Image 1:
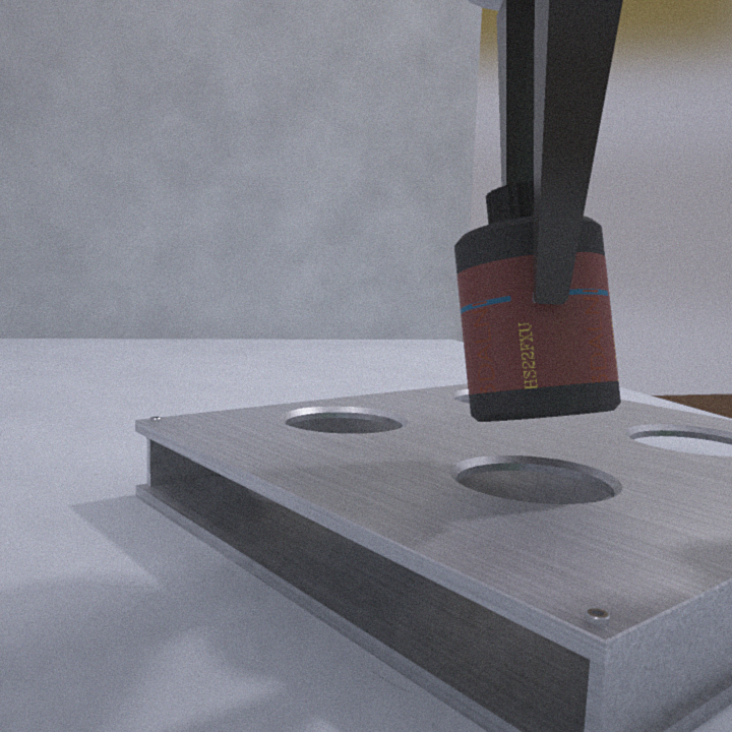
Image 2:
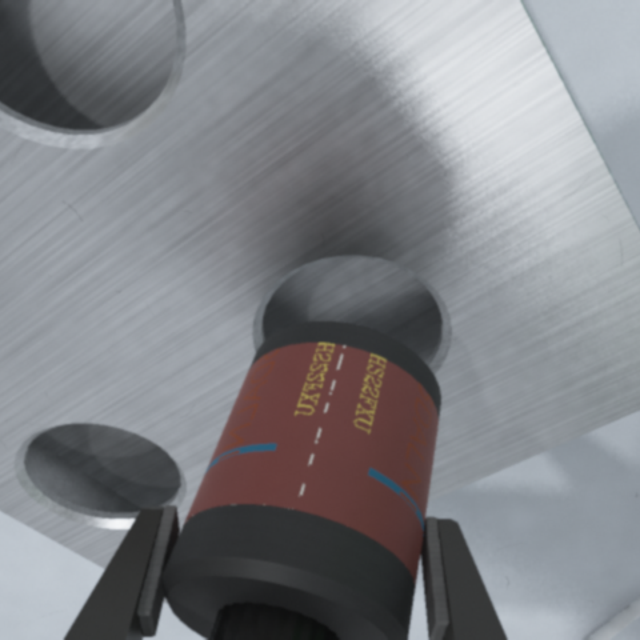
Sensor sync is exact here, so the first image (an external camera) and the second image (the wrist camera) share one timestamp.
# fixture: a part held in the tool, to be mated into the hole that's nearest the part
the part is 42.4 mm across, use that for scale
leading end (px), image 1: (544, 416)
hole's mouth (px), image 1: (534, 477)
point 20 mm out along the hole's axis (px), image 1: (538, 409)
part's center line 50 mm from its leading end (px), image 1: (527, 245)
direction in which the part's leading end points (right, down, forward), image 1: [0.09, 0.99, -0.06]
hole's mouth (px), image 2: (352, 339)
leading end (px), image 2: (347, 383)
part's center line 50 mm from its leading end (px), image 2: (285, 607)
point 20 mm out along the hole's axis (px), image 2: (352, 397)
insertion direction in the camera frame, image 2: [-0.02, -0.62, 0.78]
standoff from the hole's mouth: 18 mm
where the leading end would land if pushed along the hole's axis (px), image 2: (347, 332)
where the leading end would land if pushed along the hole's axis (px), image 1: (540, 476)
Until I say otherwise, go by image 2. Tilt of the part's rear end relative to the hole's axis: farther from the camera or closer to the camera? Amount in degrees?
farther, 6.7°
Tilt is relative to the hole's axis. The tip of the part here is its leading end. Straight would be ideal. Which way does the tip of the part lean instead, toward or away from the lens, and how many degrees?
Toward the lens, 6.7°
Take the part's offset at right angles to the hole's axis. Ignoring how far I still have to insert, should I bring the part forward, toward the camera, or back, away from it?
I should bring it back.
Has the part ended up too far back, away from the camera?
No
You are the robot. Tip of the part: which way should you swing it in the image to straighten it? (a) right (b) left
b
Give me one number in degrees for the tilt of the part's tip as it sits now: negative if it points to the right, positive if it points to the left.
-11.9°
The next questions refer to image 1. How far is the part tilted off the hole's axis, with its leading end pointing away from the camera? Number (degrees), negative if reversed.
-9.7
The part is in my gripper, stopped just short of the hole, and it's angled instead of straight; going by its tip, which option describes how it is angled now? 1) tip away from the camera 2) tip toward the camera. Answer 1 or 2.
2
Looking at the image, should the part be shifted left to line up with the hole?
Yes
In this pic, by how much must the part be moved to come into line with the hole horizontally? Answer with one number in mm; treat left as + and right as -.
+2 mm
